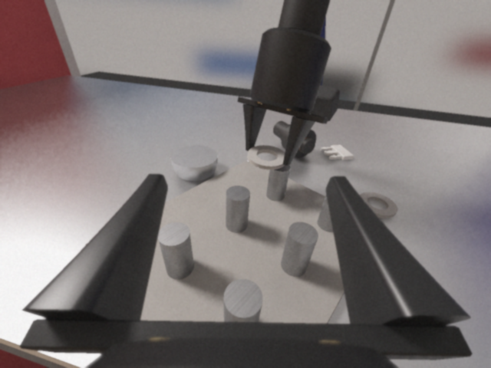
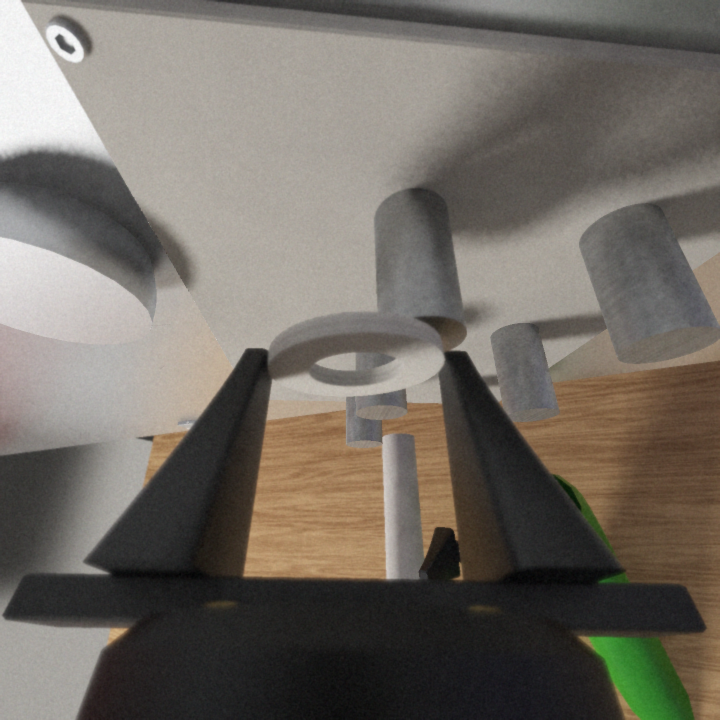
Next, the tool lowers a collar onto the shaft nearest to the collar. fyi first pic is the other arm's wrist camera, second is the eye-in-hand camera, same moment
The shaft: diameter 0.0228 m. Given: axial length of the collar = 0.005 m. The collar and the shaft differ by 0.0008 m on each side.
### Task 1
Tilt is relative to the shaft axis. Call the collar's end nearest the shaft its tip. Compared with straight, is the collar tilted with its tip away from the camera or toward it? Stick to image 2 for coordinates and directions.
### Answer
It's tilted with its tip toward the camera.
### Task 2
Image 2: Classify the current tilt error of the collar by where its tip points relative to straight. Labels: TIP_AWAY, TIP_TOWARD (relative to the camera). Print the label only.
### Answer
TIP_TOWARD
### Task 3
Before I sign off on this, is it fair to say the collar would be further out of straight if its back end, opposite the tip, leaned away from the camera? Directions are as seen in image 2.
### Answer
Yes
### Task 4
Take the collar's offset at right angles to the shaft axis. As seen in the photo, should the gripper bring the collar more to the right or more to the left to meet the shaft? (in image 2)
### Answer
It should bring it more to the right.
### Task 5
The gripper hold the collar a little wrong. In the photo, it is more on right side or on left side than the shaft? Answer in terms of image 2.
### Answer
Left side
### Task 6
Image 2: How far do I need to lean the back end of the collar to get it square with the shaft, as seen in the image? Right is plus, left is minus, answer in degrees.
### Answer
-2°
